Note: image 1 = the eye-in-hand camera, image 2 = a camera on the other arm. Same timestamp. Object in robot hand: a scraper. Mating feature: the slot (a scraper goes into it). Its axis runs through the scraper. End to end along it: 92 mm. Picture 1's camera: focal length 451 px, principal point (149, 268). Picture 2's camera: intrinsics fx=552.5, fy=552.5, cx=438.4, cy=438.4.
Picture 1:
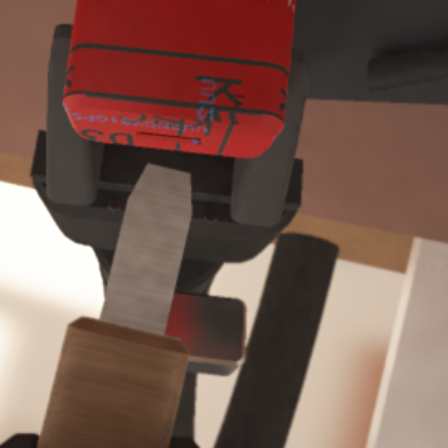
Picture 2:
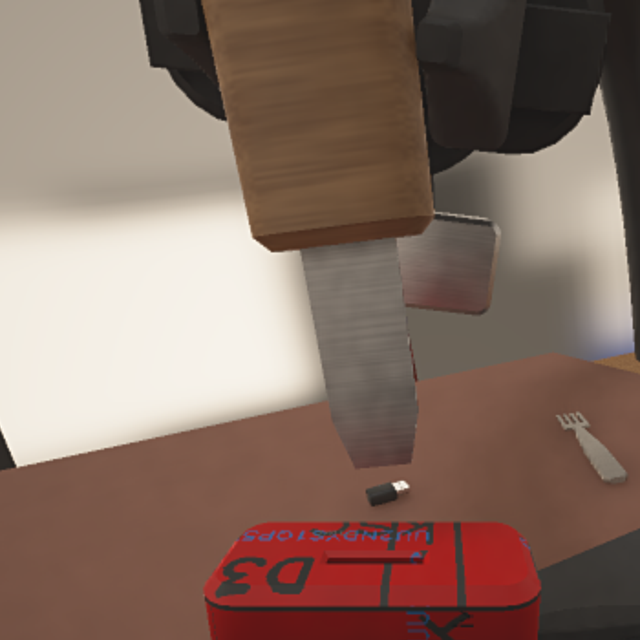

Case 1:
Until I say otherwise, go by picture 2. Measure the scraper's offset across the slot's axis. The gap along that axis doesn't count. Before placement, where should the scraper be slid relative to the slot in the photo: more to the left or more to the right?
It should be slid more to the left.

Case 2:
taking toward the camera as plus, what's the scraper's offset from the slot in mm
-9.6 mm

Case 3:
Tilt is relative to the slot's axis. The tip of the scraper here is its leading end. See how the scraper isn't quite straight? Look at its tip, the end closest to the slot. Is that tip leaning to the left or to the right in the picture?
Right

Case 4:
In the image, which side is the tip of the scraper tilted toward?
Right

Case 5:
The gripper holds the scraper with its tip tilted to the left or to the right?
The tip is tilted to the right.
